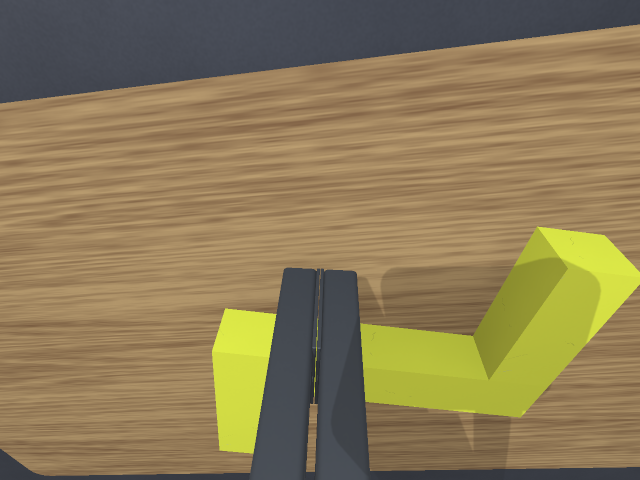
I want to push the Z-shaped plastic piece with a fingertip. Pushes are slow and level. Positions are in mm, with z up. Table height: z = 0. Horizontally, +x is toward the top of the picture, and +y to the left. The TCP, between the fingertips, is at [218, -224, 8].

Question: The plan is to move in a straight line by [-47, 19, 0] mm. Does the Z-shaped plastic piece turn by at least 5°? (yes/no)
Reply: yes
